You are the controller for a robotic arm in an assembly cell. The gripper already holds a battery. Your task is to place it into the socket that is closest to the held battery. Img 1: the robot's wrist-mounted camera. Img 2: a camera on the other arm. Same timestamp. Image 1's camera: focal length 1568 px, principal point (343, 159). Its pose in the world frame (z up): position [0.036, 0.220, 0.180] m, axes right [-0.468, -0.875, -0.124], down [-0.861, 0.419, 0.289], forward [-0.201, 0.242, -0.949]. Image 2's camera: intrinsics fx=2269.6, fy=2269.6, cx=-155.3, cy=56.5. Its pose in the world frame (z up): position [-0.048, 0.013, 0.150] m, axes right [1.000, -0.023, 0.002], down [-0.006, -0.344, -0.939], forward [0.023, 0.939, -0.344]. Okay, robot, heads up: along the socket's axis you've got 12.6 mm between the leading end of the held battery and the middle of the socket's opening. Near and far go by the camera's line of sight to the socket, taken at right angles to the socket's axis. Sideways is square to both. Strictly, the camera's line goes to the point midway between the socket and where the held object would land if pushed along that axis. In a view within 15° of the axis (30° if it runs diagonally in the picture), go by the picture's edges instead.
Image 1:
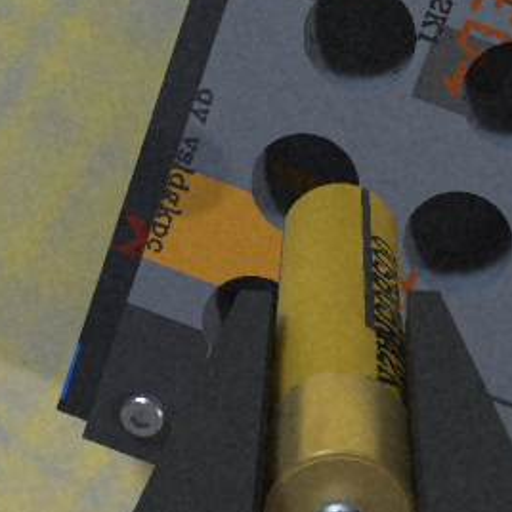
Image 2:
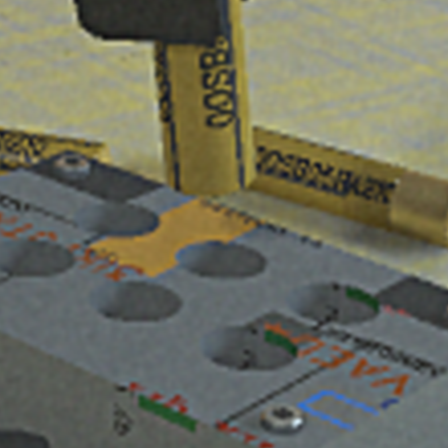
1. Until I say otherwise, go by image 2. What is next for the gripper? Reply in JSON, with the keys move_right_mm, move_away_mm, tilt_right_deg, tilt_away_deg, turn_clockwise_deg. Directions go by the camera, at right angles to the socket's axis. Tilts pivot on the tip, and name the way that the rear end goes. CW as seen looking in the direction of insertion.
{"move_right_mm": 1.8, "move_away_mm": 4.8, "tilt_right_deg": 8, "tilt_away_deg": 5, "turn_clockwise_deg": 0}
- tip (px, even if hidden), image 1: (339, 233)
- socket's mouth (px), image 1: (305, 186)
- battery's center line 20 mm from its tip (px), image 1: (339, 340)
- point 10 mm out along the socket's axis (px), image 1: (289, 218)
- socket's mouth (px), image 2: (220, 259)
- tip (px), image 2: (210, 178)
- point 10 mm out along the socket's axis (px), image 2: (225, 184)
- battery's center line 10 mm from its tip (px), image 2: (203, 102)
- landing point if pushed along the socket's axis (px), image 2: (204, 275)
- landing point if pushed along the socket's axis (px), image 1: (355, 191)
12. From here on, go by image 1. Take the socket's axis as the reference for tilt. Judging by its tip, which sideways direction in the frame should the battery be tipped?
Right
